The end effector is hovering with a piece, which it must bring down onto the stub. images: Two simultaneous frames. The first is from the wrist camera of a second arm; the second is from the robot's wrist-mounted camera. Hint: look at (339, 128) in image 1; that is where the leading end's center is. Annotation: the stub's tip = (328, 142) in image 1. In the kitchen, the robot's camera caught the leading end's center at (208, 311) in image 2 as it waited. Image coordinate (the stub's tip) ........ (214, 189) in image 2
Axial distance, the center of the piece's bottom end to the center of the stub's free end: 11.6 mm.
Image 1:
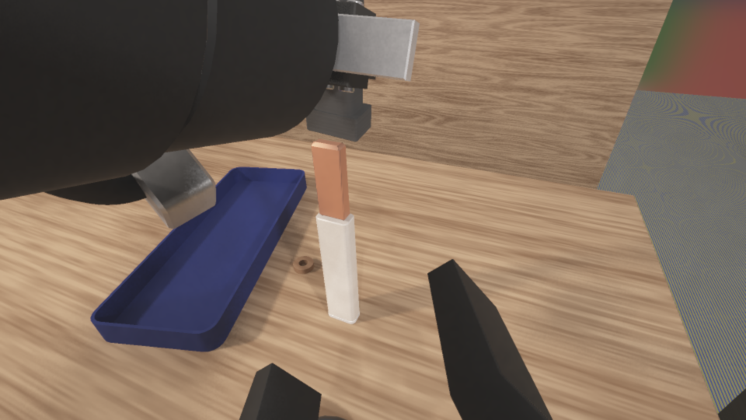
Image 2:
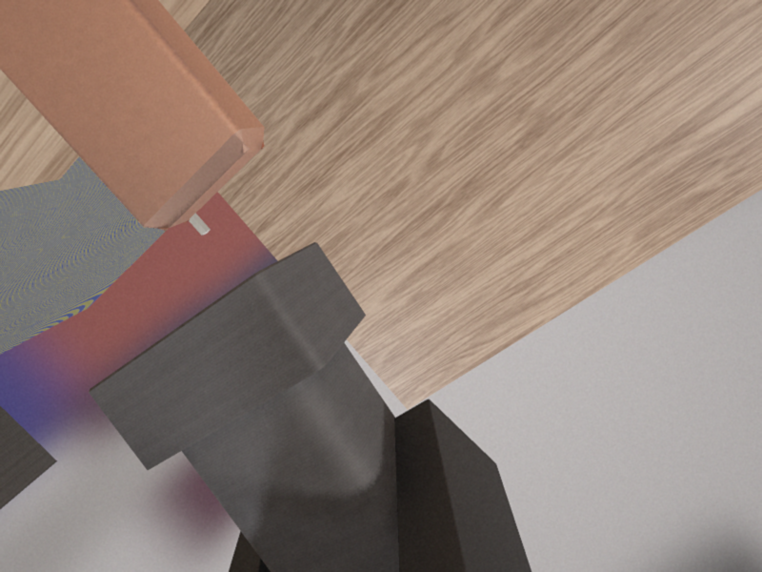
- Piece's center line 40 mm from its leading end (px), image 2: (373, 545)
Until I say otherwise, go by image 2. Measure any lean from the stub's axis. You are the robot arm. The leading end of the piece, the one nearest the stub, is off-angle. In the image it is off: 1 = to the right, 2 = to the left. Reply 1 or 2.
1
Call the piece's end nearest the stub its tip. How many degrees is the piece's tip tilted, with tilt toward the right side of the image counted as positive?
7°
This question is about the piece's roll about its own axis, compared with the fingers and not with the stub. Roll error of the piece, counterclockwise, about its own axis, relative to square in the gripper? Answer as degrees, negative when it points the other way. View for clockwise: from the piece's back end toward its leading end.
0
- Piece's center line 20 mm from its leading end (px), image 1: (338, 92)
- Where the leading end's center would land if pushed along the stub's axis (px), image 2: (147, 245)
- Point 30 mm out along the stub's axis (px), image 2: (361, 358)
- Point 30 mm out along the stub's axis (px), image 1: (323, 89)
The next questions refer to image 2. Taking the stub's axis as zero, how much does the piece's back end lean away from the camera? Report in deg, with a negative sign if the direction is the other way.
-1
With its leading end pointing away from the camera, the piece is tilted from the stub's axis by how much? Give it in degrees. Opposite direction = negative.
1
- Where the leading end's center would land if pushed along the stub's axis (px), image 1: (340, 147)
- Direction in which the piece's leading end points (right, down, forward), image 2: [-0.55, -0.83, -0.10]
